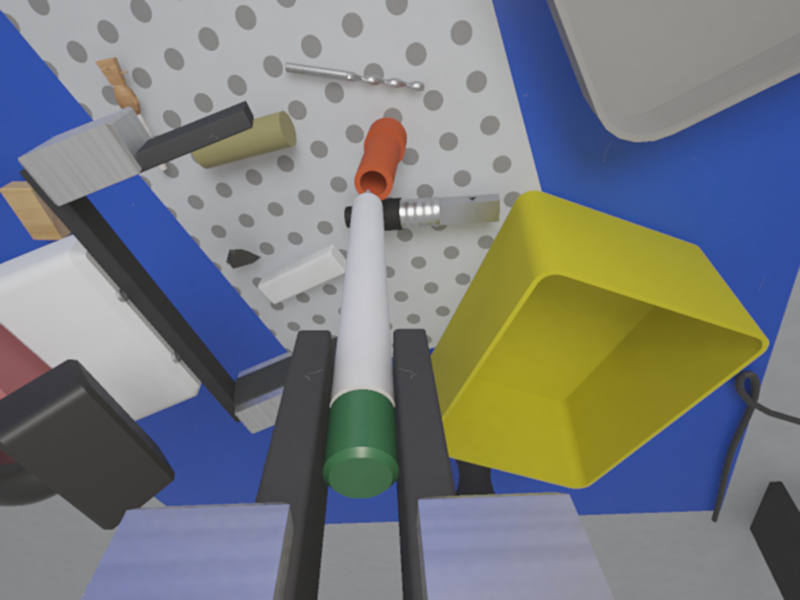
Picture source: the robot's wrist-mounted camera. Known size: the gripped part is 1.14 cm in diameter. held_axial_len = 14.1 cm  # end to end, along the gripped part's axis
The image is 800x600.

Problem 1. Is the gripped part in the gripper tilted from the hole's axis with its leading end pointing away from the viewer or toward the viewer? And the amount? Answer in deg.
12° away

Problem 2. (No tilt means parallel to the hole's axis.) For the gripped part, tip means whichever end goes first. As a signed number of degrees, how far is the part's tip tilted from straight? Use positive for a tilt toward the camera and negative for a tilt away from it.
-12°

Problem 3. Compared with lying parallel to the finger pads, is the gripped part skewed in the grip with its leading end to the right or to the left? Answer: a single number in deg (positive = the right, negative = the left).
0

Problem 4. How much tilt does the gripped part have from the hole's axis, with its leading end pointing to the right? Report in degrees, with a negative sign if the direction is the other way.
-5

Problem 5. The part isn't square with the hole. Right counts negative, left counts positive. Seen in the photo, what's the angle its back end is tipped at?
-5°

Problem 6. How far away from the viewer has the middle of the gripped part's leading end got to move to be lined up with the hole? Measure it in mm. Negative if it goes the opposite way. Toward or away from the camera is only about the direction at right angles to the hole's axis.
4.3
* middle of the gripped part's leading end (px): (367,191)
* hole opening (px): (373,183)
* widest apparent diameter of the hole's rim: 28 px
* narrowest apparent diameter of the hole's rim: 25 px
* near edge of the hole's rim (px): (377,171)
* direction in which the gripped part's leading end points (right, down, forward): [-0.05, -0.51, 0.86]
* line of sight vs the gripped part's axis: 17°
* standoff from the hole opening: 16.8 mm
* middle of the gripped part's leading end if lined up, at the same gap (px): (367,201)
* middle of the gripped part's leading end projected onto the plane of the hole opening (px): (373,174)
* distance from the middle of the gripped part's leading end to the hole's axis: 4.5 mm
